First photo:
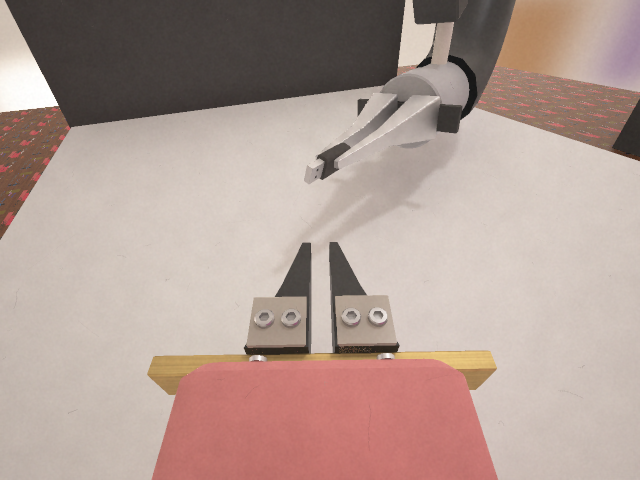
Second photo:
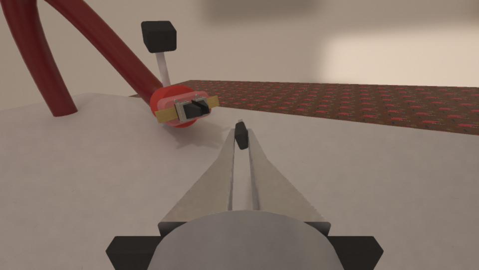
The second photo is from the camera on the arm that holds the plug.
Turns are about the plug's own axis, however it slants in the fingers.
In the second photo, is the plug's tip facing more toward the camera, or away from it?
away
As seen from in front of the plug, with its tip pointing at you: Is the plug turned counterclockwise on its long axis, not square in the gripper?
no
